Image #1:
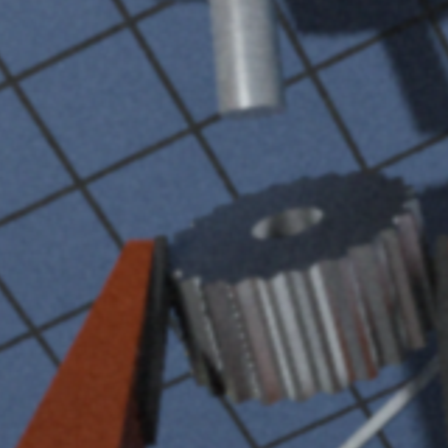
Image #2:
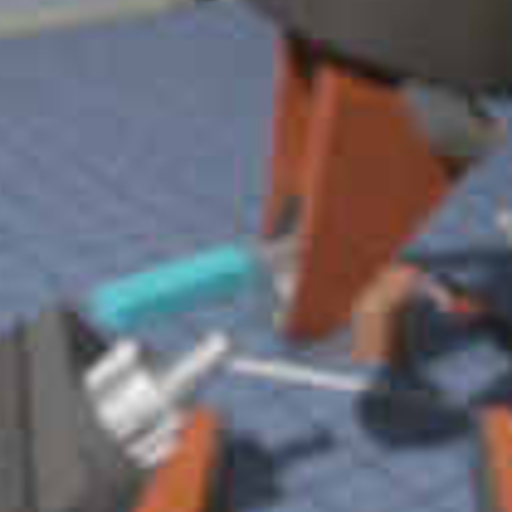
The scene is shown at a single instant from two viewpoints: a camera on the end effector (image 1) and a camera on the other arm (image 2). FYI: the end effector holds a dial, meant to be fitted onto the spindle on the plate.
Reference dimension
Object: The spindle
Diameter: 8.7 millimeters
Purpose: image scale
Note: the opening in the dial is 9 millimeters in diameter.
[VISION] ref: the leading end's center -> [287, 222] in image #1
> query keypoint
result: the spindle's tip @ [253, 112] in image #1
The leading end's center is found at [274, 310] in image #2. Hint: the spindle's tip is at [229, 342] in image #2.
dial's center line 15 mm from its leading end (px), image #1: [316, 330]
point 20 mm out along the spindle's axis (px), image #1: [268, 272]
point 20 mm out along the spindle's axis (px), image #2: [288, 293]
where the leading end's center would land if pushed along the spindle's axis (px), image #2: [234, 343]
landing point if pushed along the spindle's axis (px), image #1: [276, 114]

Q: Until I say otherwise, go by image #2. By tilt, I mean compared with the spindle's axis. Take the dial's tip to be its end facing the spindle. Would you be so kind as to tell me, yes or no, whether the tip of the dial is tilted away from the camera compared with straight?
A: No

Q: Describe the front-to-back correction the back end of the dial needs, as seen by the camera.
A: Leaning toward the camera

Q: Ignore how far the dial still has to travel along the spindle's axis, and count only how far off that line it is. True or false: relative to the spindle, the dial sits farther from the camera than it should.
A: True

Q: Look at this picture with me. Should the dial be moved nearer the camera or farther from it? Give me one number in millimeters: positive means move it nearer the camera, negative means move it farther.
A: +4.0 mm

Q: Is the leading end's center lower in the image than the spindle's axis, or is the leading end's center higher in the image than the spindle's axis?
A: lower

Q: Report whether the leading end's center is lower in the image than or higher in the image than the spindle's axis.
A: lower

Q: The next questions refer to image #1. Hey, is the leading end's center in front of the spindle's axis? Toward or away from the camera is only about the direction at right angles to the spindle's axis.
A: no
